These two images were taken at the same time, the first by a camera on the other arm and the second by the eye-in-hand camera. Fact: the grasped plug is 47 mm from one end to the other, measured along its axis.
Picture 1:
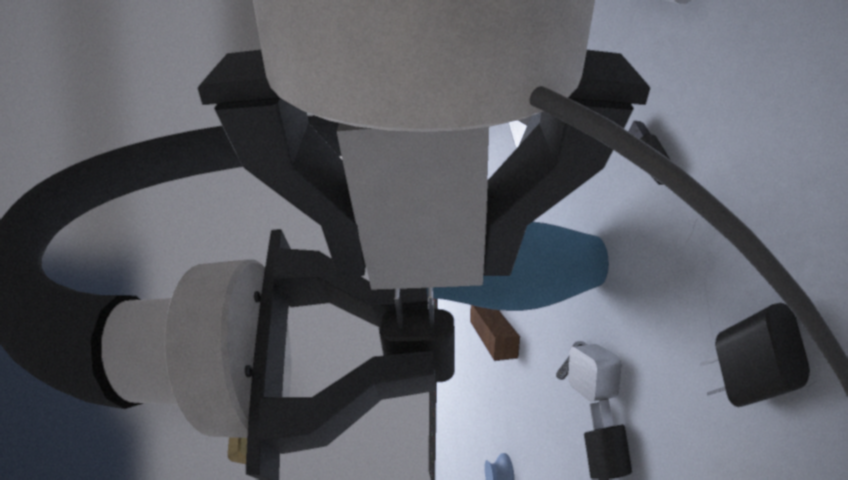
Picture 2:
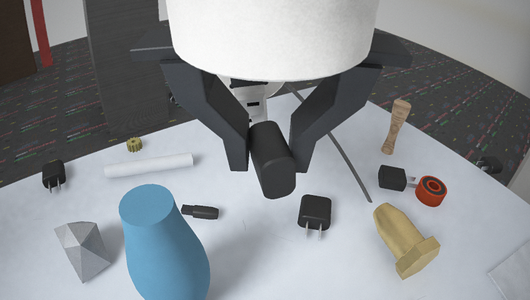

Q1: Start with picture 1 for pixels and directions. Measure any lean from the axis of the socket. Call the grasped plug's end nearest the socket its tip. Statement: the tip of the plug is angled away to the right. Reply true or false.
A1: true
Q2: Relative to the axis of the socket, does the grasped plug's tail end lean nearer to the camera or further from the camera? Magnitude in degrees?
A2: 9° nearer
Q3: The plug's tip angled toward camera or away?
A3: away
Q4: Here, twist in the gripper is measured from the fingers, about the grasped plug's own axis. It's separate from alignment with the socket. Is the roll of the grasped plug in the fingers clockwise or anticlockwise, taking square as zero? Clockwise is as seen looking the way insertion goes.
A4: anticlockwise
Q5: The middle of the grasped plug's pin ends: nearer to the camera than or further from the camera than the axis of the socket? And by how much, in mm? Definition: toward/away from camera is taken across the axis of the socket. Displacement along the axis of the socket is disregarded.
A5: 0.9 mm nearer
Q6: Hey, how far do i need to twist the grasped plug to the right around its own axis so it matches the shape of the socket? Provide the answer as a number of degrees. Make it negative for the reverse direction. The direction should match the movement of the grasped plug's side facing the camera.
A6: 1
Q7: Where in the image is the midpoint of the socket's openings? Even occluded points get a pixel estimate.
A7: [407, 273]
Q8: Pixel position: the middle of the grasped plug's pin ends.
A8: [413, 292]
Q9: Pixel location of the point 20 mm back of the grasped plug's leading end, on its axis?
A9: [417, 328]
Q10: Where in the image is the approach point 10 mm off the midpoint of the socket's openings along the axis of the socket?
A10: [410, 290]
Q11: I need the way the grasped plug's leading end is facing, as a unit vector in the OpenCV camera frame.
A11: [-0.05, -0.81, -0.59]
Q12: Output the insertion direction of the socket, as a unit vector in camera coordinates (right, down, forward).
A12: [-0.06, -0.70, -0.71]
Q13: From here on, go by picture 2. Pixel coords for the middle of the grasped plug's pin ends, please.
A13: [256, 123]
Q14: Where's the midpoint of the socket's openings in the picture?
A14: [254, 112]
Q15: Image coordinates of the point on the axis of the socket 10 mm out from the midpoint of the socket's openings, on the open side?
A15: [255, 122]
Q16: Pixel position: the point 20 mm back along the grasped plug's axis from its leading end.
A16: [265, 145]
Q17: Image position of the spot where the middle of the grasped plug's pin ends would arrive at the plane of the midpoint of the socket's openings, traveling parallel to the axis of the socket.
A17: [255, 113]
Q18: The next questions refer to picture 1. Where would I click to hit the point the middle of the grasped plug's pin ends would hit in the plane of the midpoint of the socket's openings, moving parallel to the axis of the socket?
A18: [411, 275]
